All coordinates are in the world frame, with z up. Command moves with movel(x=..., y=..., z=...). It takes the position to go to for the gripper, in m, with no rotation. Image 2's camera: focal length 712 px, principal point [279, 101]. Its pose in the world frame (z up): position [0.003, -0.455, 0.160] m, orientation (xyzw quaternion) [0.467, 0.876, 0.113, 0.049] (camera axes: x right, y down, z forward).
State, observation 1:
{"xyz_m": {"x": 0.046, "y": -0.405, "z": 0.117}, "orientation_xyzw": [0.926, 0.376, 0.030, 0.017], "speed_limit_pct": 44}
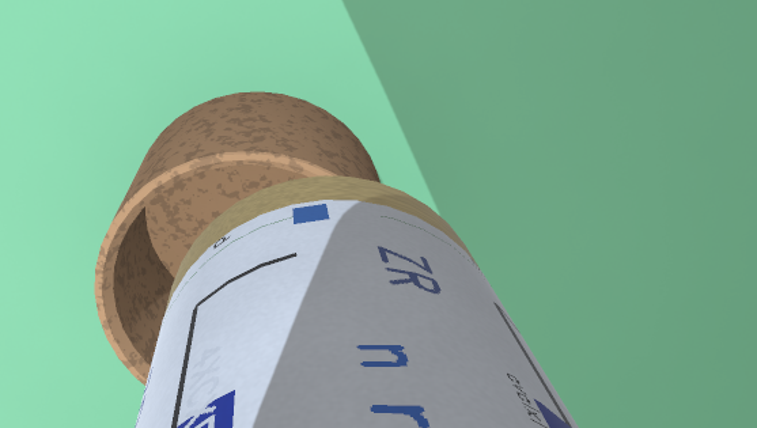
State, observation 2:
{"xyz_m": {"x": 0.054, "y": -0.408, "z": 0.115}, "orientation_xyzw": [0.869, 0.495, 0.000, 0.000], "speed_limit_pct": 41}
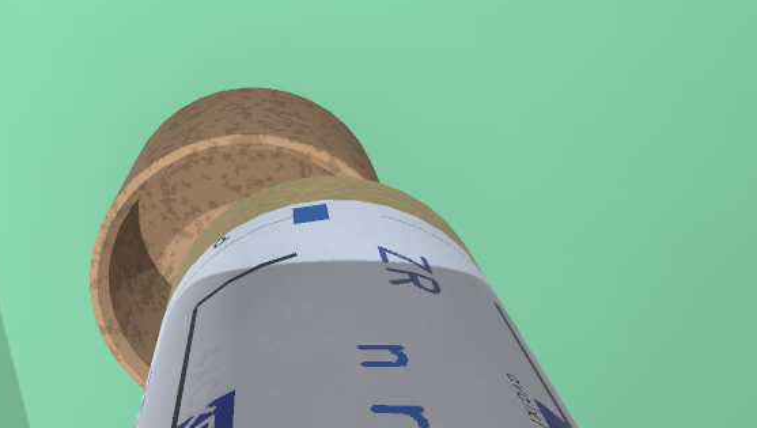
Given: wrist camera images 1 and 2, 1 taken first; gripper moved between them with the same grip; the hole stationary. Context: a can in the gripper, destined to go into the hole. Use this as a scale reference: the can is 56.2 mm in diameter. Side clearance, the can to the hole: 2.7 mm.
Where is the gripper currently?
{"x": 0.054, "y": -0.408, "z": 0.115}
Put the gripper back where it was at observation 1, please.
movel(x=0.046, y=-0.405, z=0.117)
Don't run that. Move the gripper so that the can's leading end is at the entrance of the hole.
movel(x=0.068, y=-0.416, z=0.090)
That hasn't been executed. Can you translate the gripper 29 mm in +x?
movel(x=0.083, y=-0.408, z=0.115)
